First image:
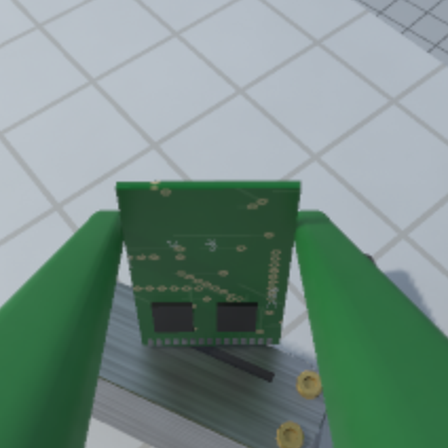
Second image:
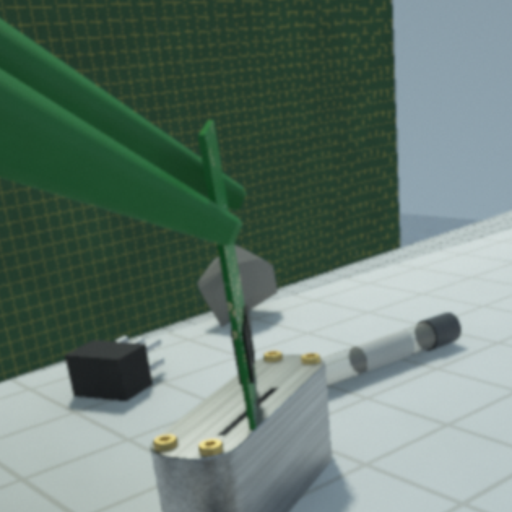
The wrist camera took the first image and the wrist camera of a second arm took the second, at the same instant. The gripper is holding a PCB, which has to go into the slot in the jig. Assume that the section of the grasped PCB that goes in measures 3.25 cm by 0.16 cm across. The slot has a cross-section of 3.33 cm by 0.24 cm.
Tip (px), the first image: (210, 342)
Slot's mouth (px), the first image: (208, 349)
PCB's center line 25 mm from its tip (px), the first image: (210, 295)
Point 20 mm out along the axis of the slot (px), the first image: (205, 310)
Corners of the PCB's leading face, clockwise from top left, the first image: (142, 339), (279, 338), (279, 345), (142, 345)
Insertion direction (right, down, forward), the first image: [0.02, 0.71, 0.71]
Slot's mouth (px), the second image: (249, 410)
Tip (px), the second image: (253, 405)
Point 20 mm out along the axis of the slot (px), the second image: (241, 337)
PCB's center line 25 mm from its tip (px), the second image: (238, 313)
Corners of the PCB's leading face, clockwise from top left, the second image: (251, 383), (257, 382), (255, 430), (249, 431)
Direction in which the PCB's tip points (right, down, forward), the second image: [0.11, 0.88, 0.46]
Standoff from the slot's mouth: 0.0016 m
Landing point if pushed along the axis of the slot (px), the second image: (254, 410)
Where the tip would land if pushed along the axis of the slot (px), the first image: (211, 344)
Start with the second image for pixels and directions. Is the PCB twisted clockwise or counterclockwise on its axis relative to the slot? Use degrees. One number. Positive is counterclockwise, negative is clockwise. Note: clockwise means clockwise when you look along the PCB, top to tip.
25
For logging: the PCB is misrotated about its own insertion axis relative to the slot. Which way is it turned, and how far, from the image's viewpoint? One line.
counterclockwise 25 degrees
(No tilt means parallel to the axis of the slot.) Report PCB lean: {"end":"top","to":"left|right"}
{"end":"top","to":"left"}
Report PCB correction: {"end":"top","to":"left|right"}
{"end":"top","to":"right"}
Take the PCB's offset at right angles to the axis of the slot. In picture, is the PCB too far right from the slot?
Yes
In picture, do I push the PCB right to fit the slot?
No
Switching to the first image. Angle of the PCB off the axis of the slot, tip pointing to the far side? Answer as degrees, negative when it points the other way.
3
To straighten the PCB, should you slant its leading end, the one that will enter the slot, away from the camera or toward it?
toward
